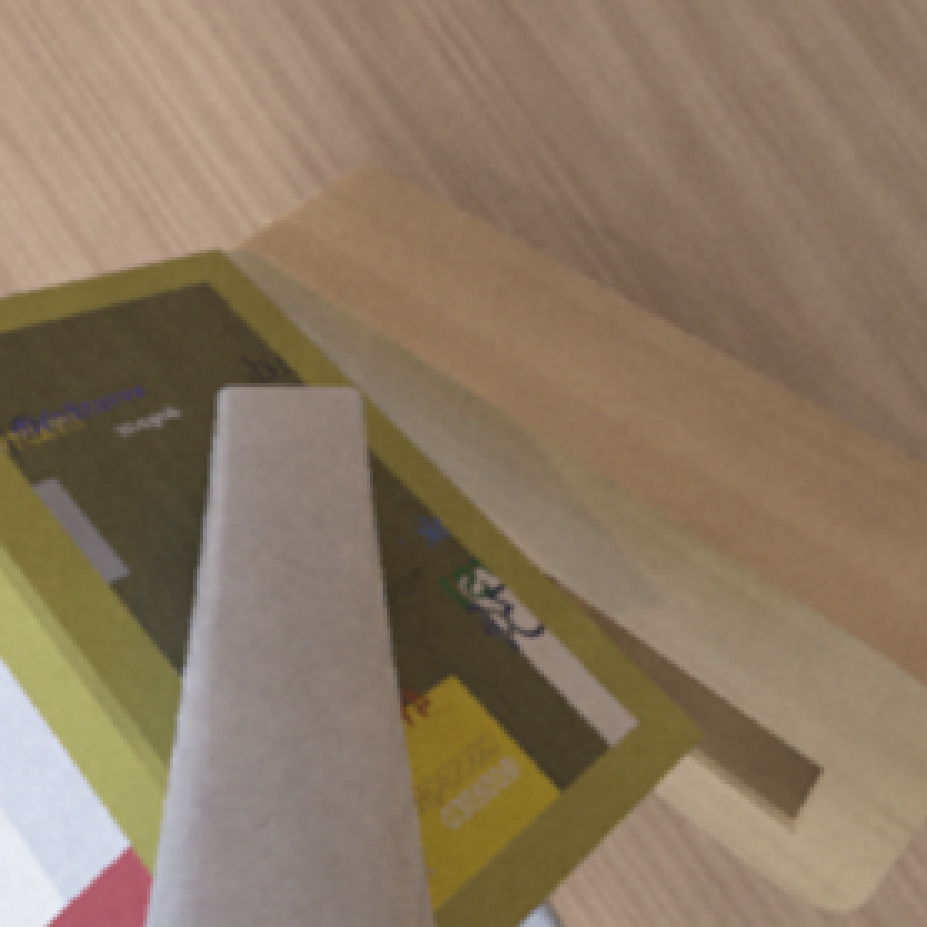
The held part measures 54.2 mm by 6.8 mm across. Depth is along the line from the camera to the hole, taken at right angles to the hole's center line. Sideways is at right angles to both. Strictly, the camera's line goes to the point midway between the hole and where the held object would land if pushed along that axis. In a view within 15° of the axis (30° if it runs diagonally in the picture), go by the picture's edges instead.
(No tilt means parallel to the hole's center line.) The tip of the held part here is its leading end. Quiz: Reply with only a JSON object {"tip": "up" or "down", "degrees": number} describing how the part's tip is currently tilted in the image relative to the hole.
{"tip": "down", "degrees": 9}

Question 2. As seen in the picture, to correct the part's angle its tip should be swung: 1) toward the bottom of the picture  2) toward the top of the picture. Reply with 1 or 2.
2

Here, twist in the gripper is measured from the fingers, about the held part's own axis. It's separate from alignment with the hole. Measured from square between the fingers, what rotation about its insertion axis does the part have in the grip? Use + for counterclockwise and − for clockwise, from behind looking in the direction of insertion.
-10°

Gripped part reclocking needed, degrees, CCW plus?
+10°

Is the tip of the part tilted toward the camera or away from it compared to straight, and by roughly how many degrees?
Away from the camera, 19°

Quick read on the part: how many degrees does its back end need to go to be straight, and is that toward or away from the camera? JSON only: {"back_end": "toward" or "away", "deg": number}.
{"back_end": "away", "deg": 19}

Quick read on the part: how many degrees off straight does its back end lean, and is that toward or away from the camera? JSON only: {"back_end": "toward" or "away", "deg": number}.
{"back_end": "toward", "deg": 19}

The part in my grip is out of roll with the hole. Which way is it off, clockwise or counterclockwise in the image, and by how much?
Clockwise, by 11°.

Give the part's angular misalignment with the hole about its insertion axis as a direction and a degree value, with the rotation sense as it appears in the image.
clockwise 11 deg

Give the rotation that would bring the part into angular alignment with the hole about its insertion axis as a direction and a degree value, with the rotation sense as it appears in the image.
anticlockwise 11 deg

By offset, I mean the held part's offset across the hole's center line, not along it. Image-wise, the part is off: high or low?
High
